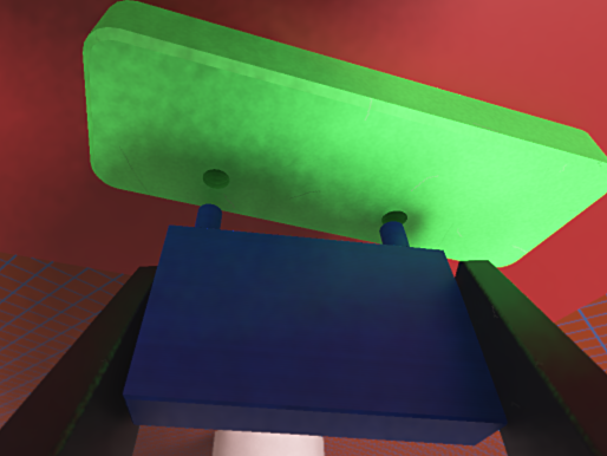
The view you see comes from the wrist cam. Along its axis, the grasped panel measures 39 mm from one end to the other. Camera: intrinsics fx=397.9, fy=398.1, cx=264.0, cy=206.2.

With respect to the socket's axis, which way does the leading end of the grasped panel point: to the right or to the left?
left

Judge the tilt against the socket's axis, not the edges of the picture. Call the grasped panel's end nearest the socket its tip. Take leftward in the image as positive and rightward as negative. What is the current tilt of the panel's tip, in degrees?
1.6°

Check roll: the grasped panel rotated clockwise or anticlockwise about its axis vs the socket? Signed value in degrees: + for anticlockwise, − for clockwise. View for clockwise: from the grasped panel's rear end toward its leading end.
9.1

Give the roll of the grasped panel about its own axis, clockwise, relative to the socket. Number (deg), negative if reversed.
-9.1

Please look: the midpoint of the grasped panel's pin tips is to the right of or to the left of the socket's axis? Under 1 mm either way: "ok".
left

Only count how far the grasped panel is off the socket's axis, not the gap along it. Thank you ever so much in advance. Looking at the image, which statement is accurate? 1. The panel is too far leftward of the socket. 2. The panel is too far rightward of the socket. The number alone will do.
1

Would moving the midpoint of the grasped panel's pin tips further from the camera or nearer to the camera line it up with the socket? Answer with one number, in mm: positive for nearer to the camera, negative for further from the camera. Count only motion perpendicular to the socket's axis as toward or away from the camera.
4

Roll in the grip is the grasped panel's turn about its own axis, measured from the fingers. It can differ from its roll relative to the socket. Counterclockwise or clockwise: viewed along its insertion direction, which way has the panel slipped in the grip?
It has slipped clockwise in the grip.

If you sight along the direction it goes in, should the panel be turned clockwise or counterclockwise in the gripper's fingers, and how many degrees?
Counterclockwise, 11.6 degrees

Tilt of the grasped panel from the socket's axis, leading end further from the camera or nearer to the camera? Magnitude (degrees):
further, 4.0 deg
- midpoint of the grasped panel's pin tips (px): (301, 219)
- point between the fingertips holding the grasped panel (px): (306, 276)
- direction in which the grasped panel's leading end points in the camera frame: [0.02, -0.69, 0.73]
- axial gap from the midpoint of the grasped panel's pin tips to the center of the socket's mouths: 1 mm
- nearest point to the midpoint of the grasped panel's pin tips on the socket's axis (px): (308, 204)
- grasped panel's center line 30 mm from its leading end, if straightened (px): (305, 364)
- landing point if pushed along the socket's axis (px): (301, 214)
